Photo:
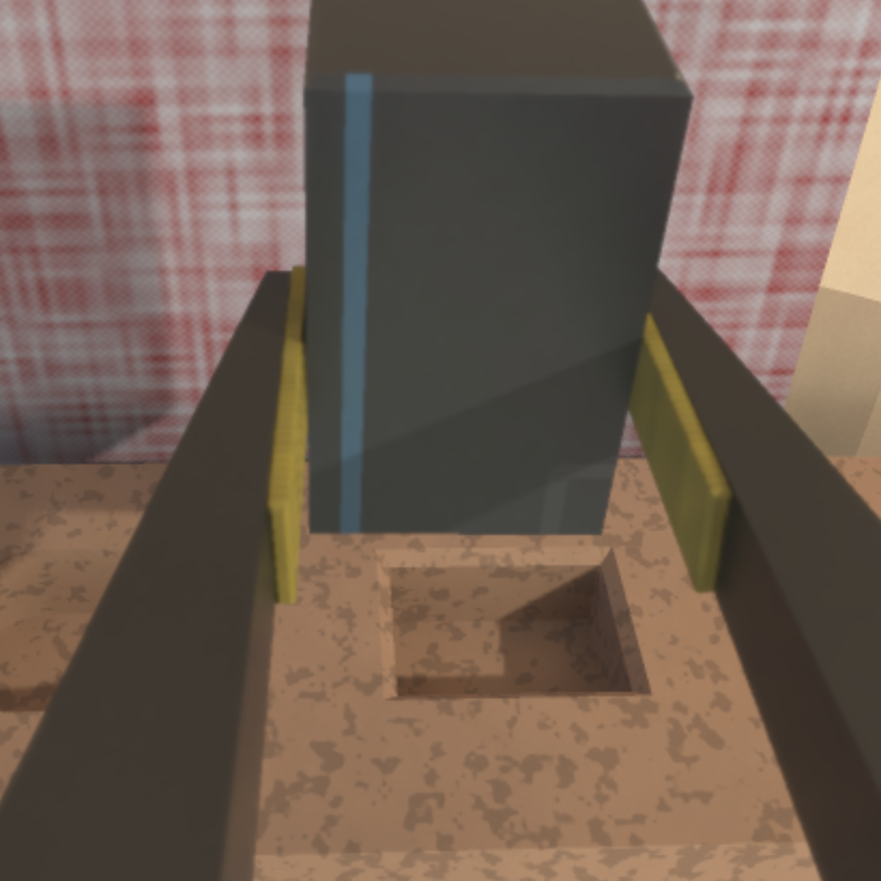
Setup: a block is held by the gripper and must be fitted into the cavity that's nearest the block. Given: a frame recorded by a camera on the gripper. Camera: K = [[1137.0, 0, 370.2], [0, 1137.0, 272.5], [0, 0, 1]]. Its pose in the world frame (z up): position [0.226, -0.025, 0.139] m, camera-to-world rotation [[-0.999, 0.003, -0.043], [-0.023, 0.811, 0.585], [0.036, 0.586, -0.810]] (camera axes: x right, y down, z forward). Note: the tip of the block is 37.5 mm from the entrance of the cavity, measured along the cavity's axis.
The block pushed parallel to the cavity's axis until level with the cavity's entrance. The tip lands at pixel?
(429, 680)

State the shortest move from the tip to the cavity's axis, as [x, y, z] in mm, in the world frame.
[-10.9, 0.0, -9.3]

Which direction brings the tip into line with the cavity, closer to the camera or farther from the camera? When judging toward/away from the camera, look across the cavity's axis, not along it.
farther

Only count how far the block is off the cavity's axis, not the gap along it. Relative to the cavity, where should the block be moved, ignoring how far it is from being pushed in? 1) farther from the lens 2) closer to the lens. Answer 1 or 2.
1

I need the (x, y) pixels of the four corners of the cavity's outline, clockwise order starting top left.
(389, 559), (602, 556), (634, 682), (397, 687)

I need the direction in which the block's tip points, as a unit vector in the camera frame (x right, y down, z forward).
[-0.02, 0.81, 0.59]

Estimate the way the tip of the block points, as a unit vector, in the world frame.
[0.00, 1.00, 0.00]

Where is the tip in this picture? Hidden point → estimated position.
(448, 470)

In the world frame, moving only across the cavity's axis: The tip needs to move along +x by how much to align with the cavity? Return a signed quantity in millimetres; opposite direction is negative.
-10.9

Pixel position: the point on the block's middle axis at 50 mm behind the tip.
(487, 35)

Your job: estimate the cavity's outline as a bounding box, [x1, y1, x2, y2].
[389, 556, 634, 687]

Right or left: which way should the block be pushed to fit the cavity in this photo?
It should be pushed to the right.

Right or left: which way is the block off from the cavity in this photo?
It's off to the left.

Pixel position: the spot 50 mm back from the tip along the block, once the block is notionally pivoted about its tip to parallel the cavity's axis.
(487, 35)

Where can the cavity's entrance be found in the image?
(506, 617)

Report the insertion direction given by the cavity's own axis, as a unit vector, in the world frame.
[0.00, 1.00, 0.00]

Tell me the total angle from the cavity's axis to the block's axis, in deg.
0 deg

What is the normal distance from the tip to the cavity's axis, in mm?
14.4 mm
